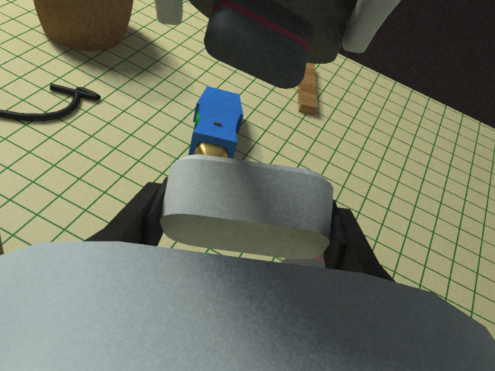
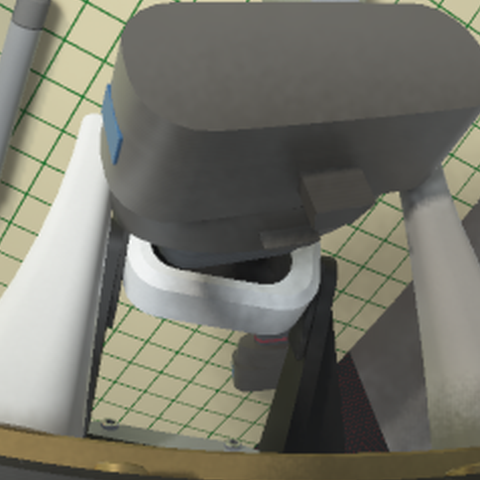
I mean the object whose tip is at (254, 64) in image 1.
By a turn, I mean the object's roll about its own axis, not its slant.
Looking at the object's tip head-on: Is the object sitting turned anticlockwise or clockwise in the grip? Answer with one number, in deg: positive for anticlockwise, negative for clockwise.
-18
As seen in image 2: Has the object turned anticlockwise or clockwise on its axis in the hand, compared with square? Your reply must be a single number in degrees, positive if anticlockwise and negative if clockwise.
18
